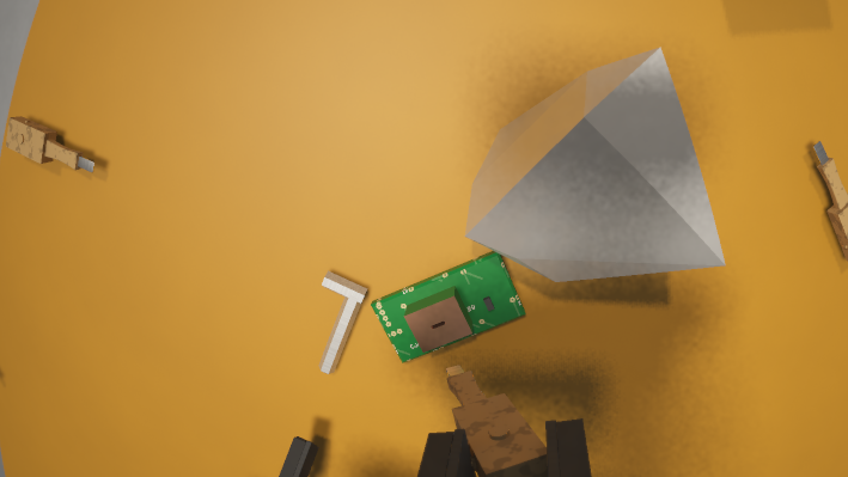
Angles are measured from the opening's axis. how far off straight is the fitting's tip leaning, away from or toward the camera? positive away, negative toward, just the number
+7.2°
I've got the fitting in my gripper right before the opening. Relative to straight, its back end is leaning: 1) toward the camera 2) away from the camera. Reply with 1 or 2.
1
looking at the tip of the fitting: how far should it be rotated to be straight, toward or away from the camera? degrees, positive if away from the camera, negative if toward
-7.2°
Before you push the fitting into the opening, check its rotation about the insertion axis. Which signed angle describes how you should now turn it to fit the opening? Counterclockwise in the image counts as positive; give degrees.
+14.0°
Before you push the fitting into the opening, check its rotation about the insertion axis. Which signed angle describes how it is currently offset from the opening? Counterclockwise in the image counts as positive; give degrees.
-14.0°
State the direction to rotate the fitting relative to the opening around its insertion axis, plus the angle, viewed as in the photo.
counterclockwise, 14.0°
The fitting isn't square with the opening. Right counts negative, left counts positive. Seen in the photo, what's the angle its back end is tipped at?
-14.1°
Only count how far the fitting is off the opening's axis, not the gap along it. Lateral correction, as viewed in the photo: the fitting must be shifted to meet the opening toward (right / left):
Left
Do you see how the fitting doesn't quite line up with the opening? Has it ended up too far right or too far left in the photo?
It's ended up too far right.
